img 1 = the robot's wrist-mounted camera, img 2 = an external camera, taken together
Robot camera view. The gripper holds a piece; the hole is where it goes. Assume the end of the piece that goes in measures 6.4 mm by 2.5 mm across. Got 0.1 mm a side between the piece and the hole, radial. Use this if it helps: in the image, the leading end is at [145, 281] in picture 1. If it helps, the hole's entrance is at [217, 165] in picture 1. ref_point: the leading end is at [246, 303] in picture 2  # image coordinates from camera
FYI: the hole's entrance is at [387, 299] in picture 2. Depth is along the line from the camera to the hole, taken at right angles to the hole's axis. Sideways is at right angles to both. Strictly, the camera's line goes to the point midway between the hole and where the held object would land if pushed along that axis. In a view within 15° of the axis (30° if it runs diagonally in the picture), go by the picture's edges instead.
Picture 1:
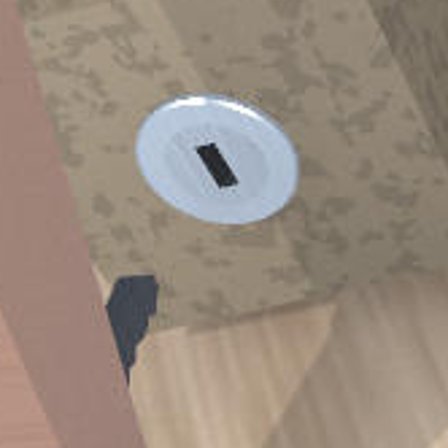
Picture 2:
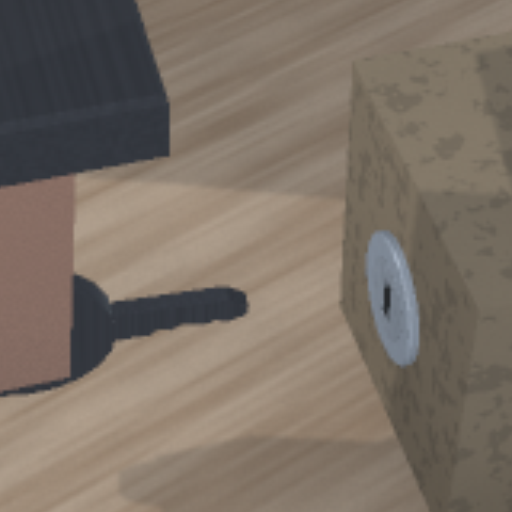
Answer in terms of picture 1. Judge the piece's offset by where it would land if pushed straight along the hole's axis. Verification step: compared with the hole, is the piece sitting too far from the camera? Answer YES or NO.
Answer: YES
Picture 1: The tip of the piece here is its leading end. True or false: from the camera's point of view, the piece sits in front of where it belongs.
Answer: False
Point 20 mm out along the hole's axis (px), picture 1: [184, 274]
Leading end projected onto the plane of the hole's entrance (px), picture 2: [376, 276]
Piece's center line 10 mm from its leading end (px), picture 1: [120, 340]
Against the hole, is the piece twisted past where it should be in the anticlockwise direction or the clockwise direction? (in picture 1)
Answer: clockwise
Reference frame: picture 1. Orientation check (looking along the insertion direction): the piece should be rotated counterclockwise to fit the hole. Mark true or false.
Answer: True
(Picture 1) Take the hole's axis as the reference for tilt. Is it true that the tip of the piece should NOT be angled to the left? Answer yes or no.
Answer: no
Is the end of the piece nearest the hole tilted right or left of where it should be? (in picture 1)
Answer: right
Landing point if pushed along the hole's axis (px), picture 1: [180, 175]
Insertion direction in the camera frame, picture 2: [0.96, -0.23, 0.17]
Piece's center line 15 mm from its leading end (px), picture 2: [143, 317]
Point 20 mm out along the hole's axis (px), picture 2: [253, 327]
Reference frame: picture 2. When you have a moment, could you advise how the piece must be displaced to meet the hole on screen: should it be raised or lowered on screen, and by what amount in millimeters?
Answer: Lowered, 3.6 mm
